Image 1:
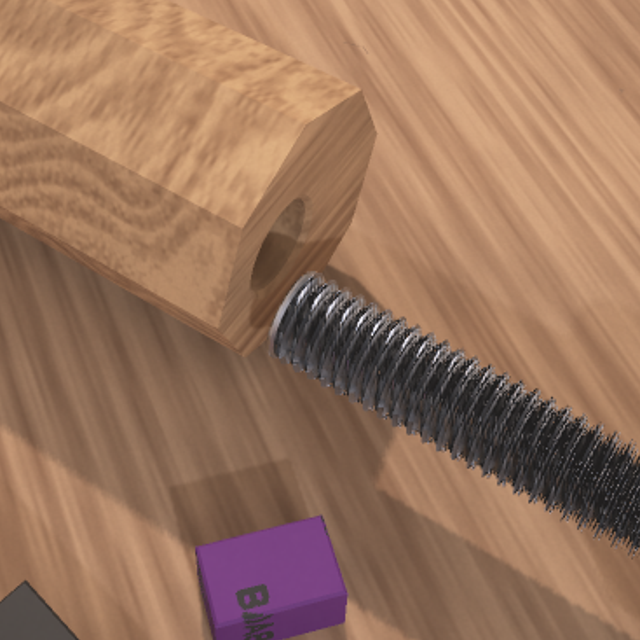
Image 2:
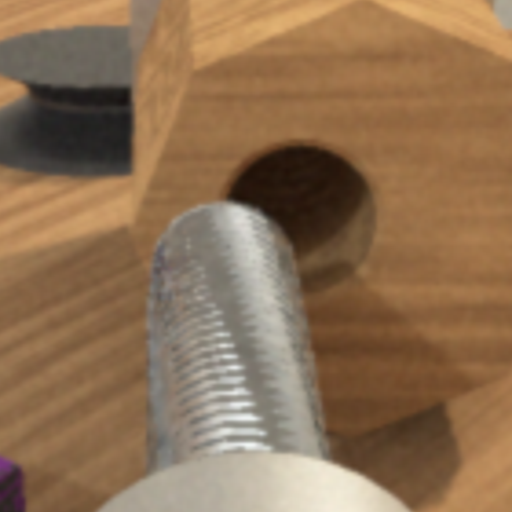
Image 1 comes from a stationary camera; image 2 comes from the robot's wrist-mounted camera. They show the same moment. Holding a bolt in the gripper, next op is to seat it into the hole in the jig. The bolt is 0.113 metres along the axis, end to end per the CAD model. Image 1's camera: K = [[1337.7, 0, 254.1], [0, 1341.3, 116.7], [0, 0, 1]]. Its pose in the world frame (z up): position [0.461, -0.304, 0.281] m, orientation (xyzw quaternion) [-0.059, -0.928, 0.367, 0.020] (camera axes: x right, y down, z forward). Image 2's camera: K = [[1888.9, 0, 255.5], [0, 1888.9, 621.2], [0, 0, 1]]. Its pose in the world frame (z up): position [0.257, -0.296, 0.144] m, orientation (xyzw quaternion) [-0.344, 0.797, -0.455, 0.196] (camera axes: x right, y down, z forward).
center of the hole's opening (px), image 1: (282, 247)
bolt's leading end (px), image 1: (291, 312)
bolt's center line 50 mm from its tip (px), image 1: (515, 435)
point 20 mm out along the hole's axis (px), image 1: (365, 291)
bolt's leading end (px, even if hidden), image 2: (222, 270)
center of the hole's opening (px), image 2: (300, 224)
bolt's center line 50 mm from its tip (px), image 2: (234, 427)
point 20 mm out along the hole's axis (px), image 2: (309, 275)
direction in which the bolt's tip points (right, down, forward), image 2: [-0.04, -0.51, 0.86]
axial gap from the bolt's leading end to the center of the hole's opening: 9.3 mm
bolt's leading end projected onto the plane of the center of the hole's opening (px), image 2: (220, 247)
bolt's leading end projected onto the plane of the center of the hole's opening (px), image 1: (253, 291)
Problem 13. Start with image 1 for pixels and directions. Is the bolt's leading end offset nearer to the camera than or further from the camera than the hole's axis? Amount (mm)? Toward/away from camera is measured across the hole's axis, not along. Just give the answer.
nearer, 3.2 mm
